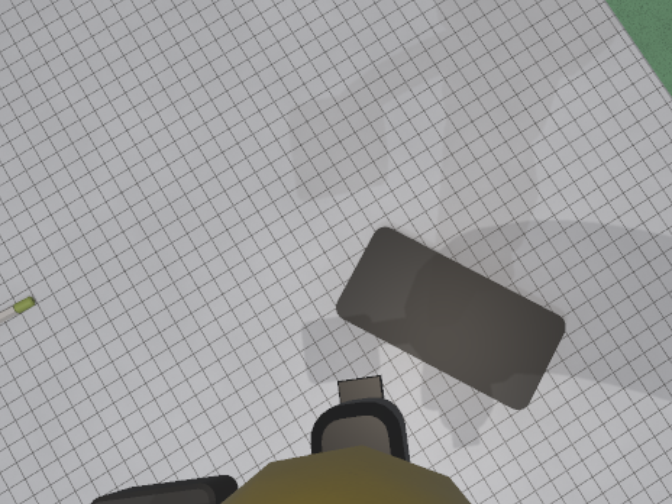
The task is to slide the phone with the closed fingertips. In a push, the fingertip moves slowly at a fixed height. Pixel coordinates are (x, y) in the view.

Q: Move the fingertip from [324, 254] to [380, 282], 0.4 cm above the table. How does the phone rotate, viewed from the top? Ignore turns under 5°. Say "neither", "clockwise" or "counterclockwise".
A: neither

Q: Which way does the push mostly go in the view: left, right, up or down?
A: right
